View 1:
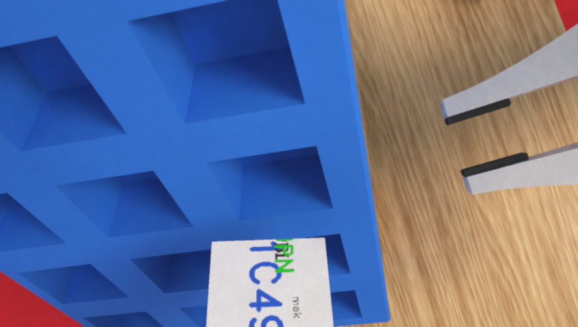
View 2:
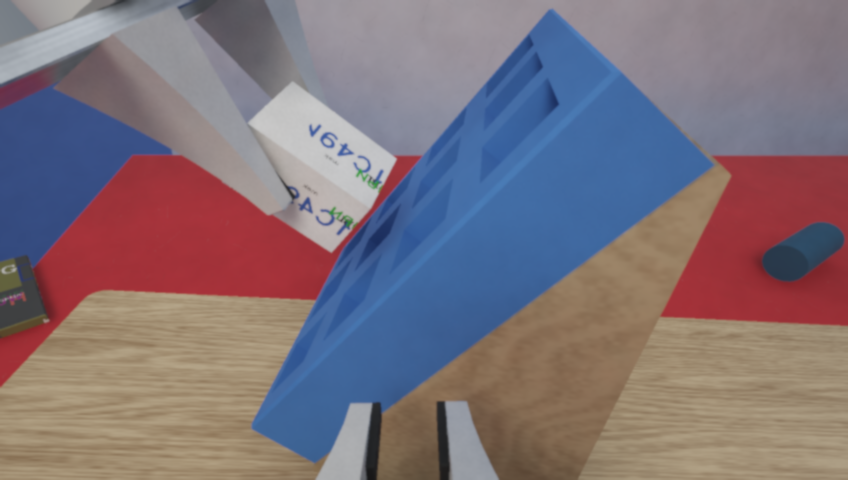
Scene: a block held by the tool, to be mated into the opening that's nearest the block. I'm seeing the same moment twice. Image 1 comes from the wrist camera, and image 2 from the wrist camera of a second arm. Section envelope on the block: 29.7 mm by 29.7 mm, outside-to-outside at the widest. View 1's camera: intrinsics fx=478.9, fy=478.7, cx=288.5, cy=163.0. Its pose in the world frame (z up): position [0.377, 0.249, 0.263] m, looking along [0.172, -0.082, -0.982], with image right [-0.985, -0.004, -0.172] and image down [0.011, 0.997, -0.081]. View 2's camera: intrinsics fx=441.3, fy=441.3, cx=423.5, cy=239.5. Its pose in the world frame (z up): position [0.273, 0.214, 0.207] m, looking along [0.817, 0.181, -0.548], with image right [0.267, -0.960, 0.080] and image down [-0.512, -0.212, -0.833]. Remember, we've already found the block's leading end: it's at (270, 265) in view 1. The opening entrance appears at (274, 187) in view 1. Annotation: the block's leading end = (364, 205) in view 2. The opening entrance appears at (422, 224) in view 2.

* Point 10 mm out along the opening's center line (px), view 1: (273, 215)
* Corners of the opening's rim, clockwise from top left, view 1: (206, 162), (316, 145), (333, 208), (239, 220)
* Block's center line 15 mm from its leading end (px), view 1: (271, 316)
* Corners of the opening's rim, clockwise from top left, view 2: (453, 177), (445, 218), (389, 275), (404, 229)
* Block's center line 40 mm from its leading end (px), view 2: (268, 139)
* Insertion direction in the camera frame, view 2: [0.78, 0.58, 0.24]
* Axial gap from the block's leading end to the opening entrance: 0.0201 m
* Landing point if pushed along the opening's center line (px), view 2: (407, 237)
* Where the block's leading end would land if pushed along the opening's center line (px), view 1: (271, 207)
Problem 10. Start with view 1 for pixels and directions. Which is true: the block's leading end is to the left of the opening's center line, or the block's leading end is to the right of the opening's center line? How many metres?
Left, 0.0008 m
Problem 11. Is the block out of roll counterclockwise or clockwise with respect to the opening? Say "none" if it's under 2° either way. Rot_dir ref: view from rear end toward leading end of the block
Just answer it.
Clockwise
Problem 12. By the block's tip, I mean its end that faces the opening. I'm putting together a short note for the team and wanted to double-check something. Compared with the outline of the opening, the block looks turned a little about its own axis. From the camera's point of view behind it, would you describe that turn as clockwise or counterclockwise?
Clockwise
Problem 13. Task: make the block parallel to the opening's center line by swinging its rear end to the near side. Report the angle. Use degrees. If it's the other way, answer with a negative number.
+1
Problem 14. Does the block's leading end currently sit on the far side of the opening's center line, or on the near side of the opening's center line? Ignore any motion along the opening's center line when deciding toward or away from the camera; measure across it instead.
Far side
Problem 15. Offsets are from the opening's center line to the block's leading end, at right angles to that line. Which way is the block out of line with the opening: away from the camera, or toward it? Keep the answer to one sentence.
It is out of line away from the camera.
